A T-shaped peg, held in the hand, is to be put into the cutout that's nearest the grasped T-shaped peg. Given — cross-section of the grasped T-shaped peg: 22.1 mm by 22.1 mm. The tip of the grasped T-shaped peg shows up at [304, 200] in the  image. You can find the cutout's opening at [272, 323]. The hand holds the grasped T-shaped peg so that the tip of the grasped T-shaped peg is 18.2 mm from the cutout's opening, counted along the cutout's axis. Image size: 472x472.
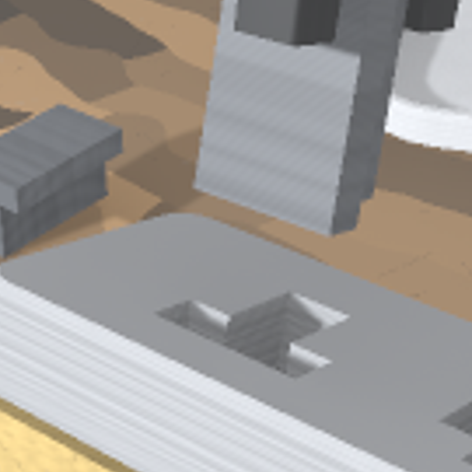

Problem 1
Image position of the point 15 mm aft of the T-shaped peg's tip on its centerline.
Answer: [322, 95]
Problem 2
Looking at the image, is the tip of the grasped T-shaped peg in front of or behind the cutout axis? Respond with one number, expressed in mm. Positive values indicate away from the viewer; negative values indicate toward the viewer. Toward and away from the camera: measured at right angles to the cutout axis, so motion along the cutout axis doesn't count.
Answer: 1
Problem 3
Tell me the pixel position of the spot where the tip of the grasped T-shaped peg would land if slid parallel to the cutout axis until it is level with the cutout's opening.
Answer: [284, 321]
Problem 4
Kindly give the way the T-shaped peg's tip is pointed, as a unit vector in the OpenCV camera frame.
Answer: [-0.14, 0.97, 0.20]
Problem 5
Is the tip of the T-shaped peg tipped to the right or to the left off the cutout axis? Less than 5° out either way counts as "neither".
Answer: neither
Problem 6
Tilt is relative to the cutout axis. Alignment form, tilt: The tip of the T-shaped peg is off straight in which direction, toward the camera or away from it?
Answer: The tip is off straight by 3° toward the camera.
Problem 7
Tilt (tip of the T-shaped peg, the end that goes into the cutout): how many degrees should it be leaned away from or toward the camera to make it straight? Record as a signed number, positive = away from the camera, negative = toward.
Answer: 3°
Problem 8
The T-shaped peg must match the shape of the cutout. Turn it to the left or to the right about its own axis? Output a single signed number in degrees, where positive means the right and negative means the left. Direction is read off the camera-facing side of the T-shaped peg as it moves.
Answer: 0
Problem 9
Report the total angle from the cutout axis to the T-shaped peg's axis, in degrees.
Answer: 3
